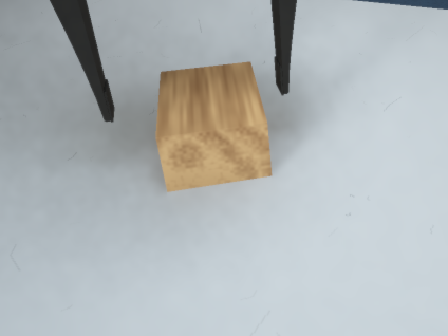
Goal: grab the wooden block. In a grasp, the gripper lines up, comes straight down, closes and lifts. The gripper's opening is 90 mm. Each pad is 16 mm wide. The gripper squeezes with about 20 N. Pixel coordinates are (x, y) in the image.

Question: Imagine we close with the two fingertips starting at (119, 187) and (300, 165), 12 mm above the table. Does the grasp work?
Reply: No
